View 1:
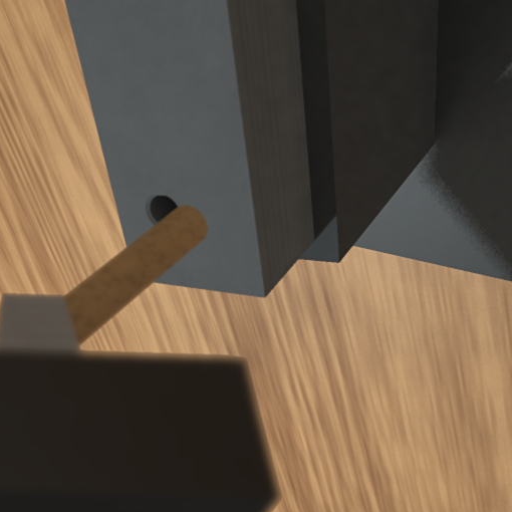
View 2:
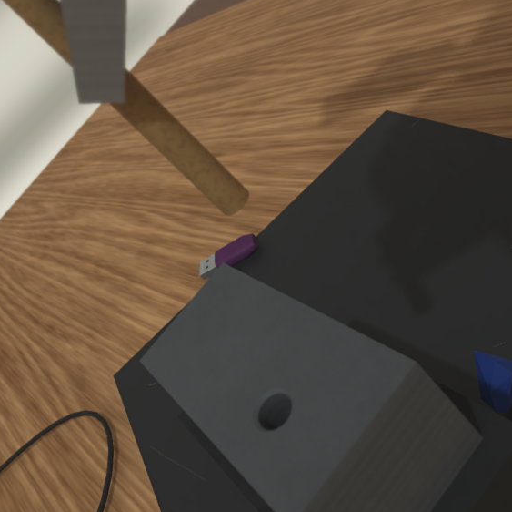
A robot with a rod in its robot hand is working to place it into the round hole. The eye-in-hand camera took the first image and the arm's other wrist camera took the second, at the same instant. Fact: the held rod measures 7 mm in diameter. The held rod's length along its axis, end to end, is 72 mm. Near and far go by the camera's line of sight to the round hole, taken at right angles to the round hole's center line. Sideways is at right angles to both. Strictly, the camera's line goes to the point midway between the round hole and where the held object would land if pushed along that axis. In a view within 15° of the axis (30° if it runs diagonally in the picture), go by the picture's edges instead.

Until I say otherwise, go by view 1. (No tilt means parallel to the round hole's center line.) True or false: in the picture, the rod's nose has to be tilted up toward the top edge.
True

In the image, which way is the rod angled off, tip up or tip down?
Tip down

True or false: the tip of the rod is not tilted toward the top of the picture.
True

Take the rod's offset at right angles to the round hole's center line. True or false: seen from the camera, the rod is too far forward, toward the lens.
True

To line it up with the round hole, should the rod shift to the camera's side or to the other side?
the other side
